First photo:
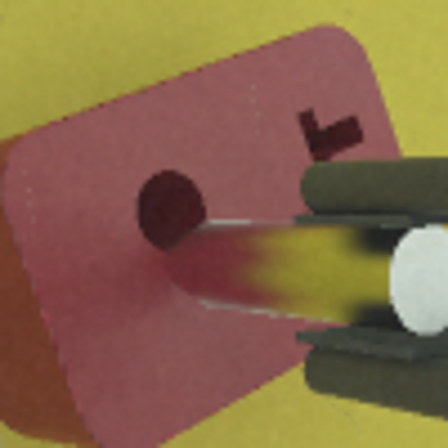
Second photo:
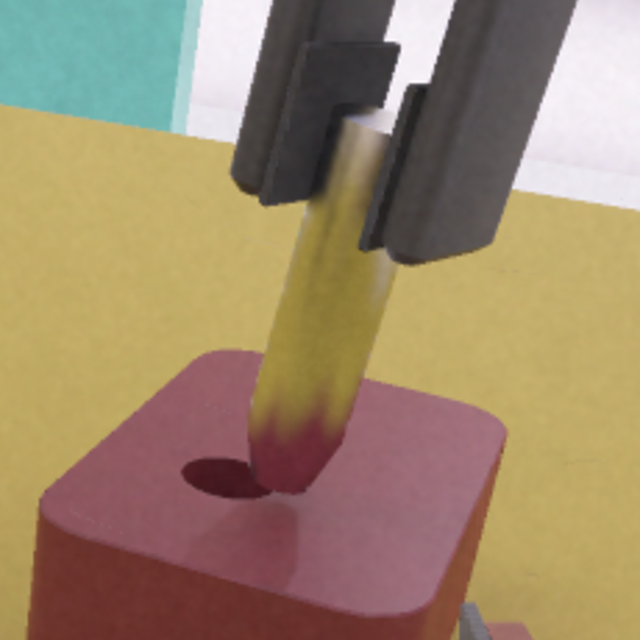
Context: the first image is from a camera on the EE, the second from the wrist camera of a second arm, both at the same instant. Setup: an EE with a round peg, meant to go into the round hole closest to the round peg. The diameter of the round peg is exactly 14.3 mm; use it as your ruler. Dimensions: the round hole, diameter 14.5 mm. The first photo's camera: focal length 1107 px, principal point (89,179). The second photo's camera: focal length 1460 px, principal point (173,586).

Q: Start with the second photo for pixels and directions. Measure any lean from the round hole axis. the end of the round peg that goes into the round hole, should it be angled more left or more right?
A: right
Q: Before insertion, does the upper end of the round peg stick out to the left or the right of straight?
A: right
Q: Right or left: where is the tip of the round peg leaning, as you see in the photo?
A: left
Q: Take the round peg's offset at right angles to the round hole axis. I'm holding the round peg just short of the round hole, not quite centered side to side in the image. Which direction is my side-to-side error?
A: Rightward.
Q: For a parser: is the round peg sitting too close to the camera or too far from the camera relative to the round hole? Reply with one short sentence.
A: It is too close to the camera.
